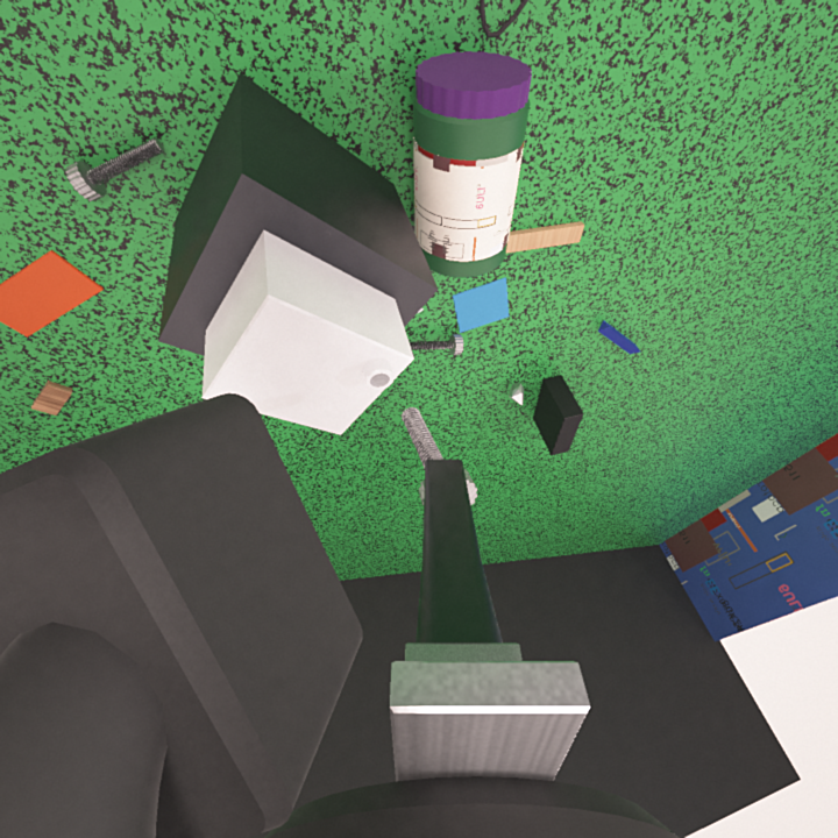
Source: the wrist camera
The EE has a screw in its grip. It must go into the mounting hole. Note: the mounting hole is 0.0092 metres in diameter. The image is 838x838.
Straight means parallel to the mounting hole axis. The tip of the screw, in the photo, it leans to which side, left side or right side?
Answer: left
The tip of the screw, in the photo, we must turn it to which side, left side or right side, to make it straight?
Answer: right
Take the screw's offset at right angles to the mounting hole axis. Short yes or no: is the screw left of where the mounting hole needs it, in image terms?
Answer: No
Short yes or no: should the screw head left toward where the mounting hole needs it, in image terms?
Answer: Yes
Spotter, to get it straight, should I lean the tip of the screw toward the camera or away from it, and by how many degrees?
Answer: Toward the camera, 15°
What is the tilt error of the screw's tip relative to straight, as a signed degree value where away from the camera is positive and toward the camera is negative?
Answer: +15°
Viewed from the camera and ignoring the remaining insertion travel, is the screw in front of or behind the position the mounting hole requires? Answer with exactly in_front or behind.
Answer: behind
